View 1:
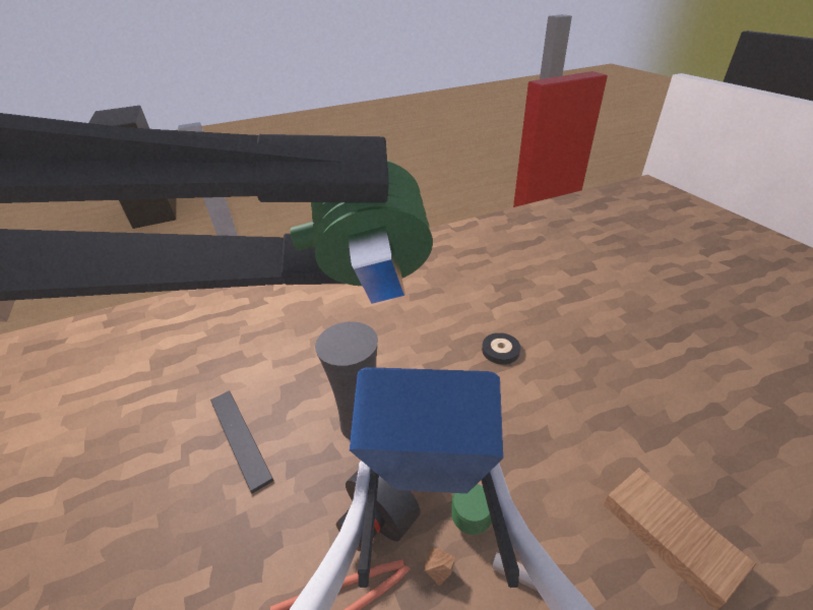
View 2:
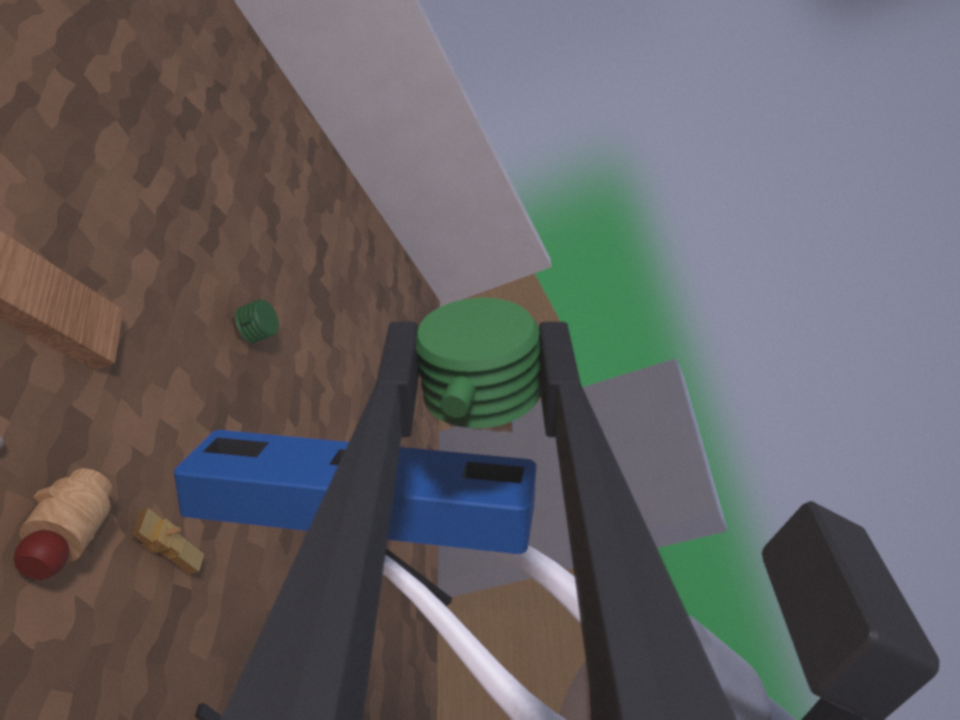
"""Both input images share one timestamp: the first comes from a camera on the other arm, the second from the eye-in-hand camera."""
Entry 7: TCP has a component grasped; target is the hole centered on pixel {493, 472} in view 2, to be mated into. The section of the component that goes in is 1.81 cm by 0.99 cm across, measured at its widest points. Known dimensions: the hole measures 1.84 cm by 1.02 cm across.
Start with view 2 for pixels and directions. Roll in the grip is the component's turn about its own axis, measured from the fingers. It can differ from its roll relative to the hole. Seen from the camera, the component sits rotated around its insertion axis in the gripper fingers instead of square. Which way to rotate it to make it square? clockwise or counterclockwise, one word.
counterclockwise

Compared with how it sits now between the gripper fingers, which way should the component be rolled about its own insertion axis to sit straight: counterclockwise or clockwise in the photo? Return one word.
counterclockwise

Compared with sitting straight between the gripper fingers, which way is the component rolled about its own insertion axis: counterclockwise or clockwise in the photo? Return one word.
clockwise

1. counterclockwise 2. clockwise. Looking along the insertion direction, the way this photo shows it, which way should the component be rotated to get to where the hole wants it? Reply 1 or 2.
1

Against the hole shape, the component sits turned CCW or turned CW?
CW

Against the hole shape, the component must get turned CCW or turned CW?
CCW

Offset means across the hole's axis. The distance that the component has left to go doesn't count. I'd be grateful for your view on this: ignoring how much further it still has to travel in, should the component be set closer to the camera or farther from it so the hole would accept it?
farther

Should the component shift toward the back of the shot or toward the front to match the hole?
Toward the back

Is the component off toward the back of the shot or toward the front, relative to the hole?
Toward the front

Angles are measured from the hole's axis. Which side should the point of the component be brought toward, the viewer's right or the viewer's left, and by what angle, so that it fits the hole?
The viewer's left, 5.7°

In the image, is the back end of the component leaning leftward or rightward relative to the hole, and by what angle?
Leftward, 5.7°

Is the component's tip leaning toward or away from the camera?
It's leaning away from the camera.

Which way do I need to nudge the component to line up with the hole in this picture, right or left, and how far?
Right, 2.8 mm
